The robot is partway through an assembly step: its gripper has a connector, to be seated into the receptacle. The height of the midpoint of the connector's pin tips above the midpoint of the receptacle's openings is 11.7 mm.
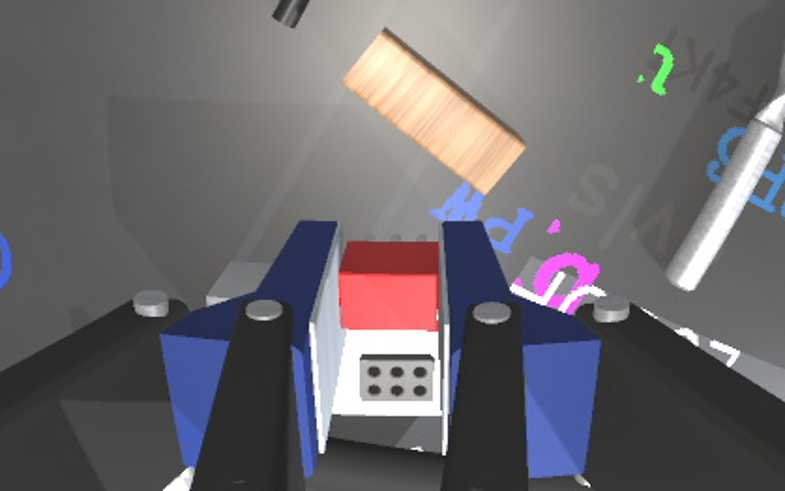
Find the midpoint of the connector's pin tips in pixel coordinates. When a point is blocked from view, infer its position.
(396, 250)
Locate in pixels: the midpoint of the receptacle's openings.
(396, 381)
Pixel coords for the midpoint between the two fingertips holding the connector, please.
(391, 279)
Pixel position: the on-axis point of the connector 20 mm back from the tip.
(388, 299)
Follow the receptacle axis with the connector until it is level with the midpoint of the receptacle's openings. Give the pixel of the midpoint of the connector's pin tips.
(398, 230)
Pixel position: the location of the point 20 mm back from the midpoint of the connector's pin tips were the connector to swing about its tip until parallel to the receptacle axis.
(392, 292)
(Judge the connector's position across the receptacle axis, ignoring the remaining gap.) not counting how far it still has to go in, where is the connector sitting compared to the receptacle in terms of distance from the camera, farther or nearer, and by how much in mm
nearer, 37.6 mm
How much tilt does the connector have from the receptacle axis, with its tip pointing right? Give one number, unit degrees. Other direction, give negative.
1
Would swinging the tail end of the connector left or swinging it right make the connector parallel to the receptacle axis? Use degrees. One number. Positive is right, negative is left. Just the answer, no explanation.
1
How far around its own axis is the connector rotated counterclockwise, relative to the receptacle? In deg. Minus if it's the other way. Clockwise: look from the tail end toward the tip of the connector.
1
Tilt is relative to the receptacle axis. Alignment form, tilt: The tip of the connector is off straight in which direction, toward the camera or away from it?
The tip is off straight by 4° toward the camera.
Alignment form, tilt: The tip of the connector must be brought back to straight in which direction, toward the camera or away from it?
The tip must be brought back 4° away from the camera.
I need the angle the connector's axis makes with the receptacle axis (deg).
5°
